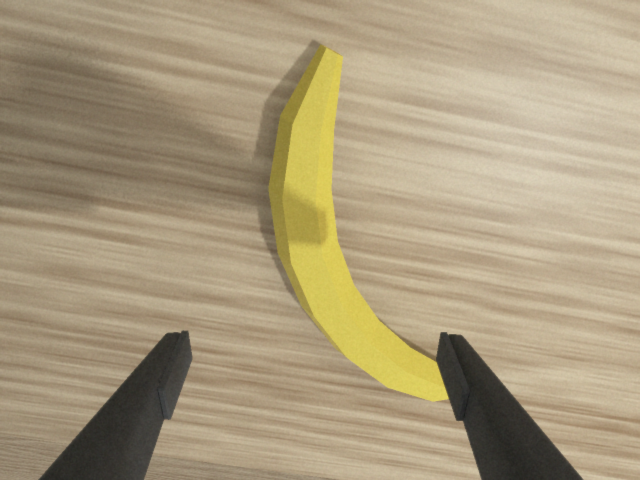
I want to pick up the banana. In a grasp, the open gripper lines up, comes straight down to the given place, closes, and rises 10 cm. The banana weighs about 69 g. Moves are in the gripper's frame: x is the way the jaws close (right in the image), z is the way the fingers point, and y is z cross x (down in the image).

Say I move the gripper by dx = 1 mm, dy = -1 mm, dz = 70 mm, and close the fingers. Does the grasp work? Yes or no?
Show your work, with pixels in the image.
Open fingertips: (231, 235) and (401, 236)
Their height above the table: 9 mm
Way in: clear.
The fingers overlap it by 15 mm from their tips.
Width at the pads: 28 mm
Once gripped, the pads press on it about 10° from head-on.
Weight: about 69 g
Center of mass: (349, 285), 29 mm horizontally from the middle of where it's gripped
The pads can hold that.
Answer: Yes

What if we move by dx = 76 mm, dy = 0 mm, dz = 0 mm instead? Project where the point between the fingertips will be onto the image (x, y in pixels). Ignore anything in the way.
(566, 346)

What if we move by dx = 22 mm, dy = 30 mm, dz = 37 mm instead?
(370, 342)
